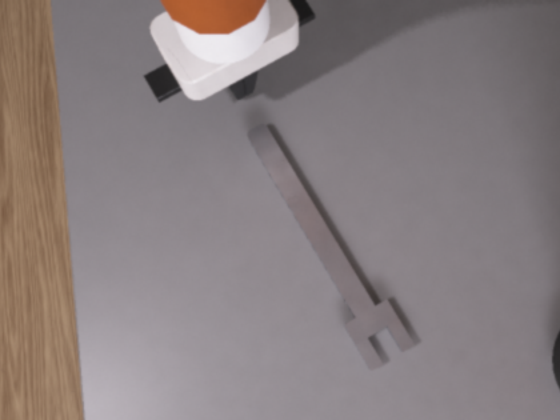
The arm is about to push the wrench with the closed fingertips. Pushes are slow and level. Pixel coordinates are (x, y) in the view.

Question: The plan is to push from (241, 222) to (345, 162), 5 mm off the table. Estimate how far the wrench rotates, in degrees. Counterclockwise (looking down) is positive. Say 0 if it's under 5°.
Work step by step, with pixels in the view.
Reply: In the view, it goes mostly right.
The center of mass is at (328, 251).
The push's line passes above the center of mass.
Pushing right, above the center of mass, turns it clockwise.
Answer: -32
